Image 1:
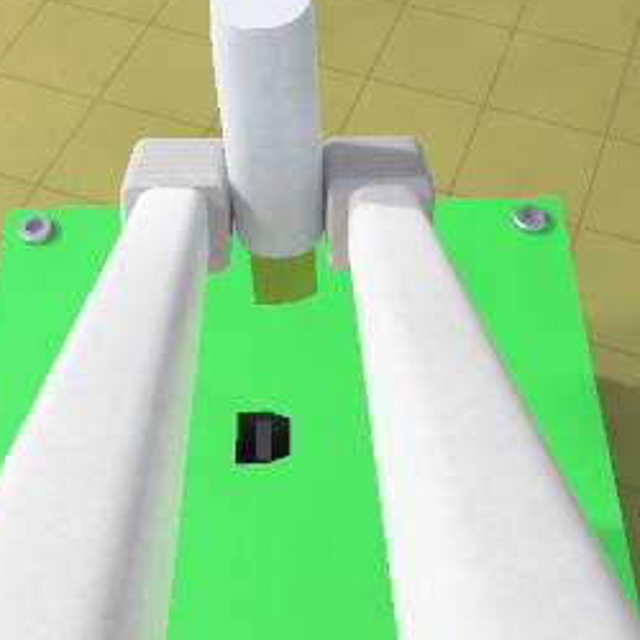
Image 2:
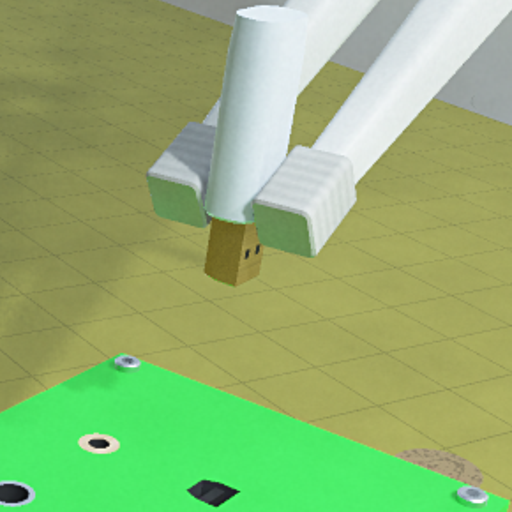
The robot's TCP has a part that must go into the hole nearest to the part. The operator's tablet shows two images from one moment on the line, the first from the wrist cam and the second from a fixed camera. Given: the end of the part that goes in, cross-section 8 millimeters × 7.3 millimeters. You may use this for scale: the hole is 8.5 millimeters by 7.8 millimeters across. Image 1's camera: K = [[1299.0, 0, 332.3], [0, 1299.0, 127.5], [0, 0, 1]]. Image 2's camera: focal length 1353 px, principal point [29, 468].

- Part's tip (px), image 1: [286, 277]
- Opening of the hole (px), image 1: [263, 437]
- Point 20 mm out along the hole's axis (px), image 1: [257, 356]
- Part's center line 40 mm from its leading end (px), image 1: [263, 23]
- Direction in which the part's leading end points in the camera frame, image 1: [0.03, 0.70, 0.72]
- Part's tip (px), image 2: [229, 275]
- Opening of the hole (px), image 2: [211, 492]
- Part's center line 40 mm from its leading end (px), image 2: [267, 45]
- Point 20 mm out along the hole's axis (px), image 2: [224, 397]
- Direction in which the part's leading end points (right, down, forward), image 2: [-0.08, 0.86, 0.51]
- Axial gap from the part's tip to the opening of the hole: 41 mm
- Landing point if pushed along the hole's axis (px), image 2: [201, 477]
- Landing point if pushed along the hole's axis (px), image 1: [294, 457]
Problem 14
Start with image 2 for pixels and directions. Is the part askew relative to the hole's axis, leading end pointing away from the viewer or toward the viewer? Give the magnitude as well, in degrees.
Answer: Away, 1°
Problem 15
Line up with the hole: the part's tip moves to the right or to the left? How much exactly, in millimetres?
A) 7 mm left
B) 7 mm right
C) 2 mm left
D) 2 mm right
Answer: D
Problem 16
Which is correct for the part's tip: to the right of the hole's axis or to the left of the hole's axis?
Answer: Left
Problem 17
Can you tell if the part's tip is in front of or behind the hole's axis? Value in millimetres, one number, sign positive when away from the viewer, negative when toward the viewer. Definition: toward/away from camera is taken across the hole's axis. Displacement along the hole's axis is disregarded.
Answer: 5
